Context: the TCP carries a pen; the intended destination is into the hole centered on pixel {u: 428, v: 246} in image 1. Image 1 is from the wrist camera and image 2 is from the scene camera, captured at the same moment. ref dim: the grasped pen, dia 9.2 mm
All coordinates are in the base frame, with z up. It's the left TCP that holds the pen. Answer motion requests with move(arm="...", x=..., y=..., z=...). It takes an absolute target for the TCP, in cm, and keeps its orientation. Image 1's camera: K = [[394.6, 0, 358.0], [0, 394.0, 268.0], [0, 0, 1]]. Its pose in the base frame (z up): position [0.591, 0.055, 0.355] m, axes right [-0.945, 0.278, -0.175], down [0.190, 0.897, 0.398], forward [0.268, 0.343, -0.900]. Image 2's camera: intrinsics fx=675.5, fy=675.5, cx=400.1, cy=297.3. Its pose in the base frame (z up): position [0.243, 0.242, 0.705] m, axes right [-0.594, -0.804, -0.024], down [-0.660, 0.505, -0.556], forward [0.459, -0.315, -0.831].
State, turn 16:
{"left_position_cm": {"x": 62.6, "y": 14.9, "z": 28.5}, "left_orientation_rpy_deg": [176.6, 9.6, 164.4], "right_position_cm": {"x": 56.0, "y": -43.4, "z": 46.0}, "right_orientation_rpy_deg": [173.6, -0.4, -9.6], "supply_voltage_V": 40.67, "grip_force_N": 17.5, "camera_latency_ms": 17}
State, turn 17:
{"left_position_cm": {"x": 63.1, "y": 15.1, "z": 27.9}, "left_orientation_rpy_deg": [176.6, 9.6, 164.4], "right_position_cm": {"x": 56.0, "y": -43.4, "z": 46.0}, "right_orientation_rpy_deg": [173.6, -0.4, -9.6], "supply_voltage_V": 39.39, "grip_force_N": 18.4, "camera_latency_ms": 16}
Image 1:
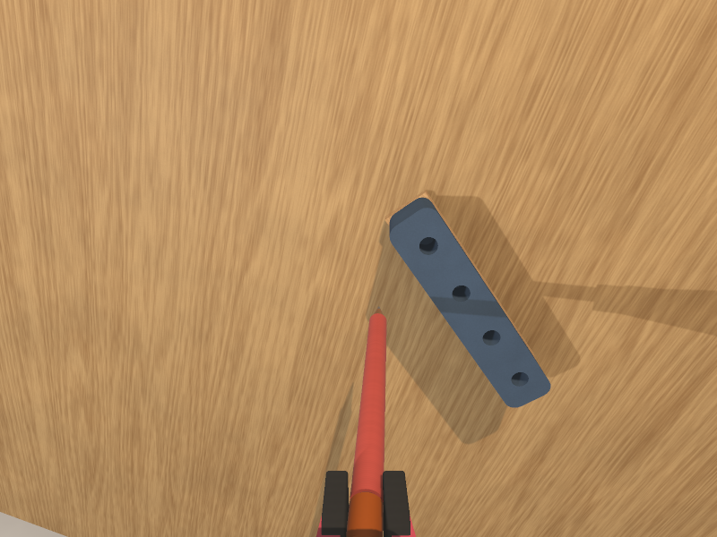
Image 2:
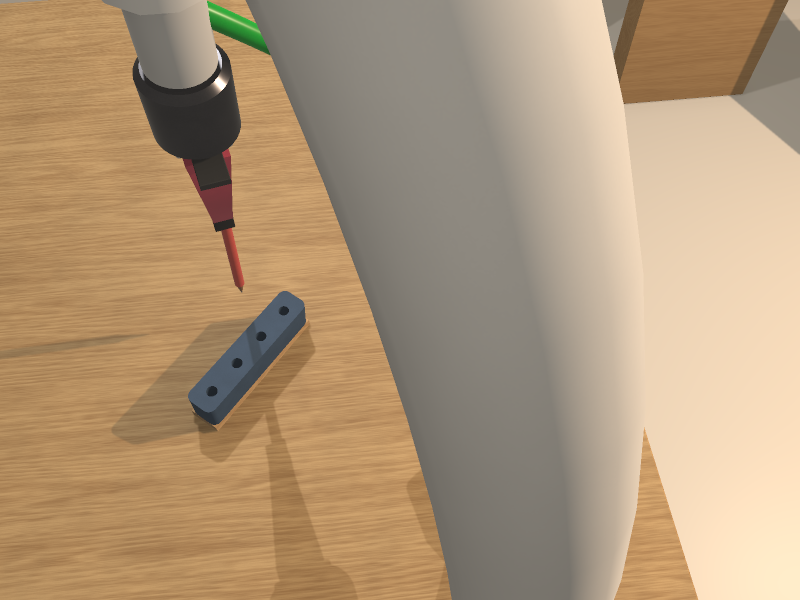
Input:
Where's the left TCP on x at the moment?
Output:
63.1 cm

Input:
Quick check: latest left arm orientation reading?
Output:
[176.6, 9.6, 164.4]

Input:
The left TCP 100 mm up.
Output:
move(arm="left", x=63.1, y=15.1, z=37.9)
